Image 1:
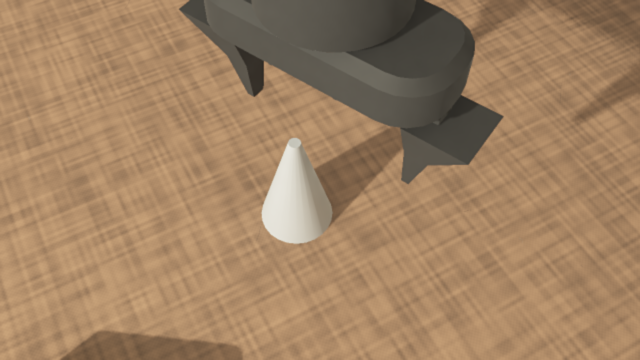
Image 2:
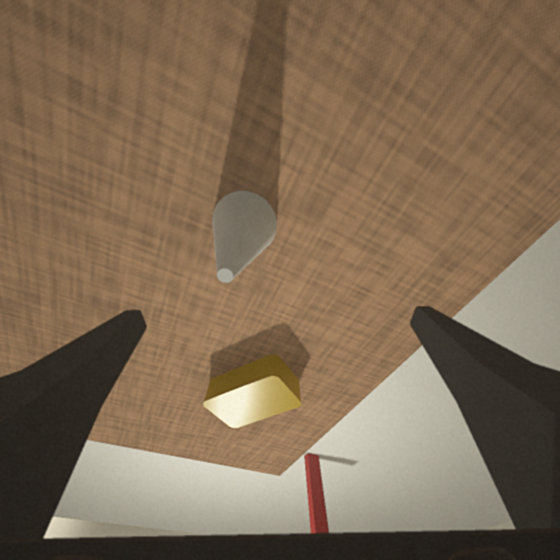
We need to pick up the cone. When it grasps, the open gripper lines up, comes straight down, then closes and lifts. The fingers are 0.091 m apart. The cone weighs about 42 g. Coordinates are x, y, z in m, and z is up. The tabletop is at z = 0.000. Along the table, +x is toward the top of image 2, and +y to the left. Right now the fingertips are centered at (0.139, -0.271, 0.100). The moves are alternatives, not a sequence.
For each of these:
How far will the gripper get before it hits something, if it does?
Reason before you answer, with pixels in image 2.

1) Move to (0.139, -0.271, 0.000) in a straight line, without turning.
Path of the gripper's tip: (278, 316) to (277, 225)
Height above the table: 0.100 m to 0.000 m
After 0.079 m, the body of the gripper hits the cone at (225, 282).
Answer: About 0.079 m

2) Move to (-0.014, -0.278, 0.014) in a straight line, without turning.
Path of the gripper's tip: (278, 316) to (285, 380)
Height above the table: 0.100 m to 0.014 m
After 0.166 m, a finger hits the bar of soap at (237, 389).
Answer: About 0.166 m

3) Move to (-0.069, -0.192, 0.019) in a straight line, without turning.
Path of the gripper's tip: (278, 316) to (207, 417)
Height above the table: 0.100 m to 0.019 m
After 0.219 m, a finger hits the bar of soap at (252, 412).
Answer: About 0.219 m
